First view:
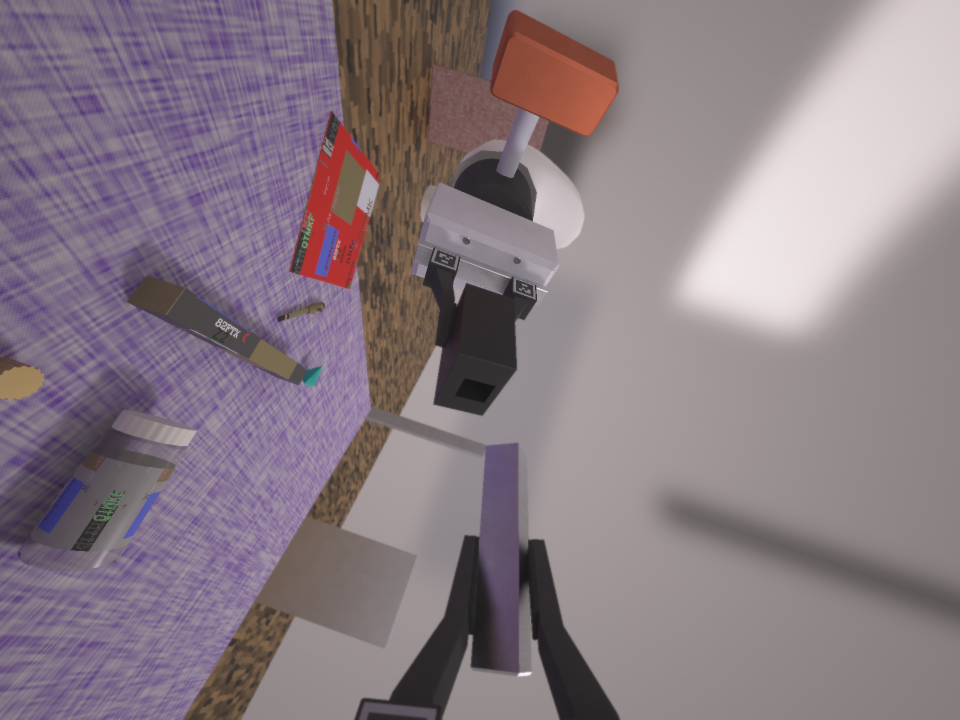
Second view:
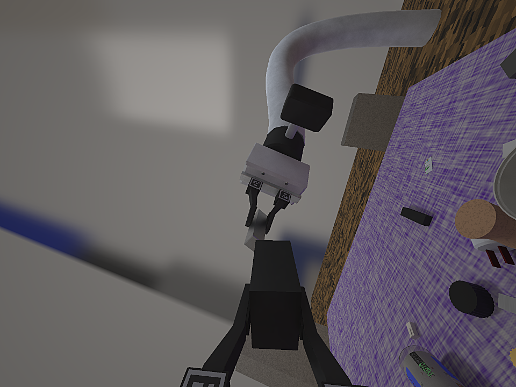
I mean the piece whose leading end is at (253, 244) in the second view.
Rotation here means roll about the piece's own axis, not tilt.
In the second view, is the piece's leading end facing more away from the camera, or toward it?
toward

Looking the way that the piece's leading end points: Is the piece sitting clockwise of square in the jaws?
no

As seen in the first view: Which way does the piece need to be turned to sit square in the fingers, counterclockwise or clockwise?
clockwise

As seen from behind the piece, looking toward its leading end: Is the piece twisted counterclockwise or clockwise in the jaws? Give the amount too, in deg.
17 deg counterclockwise
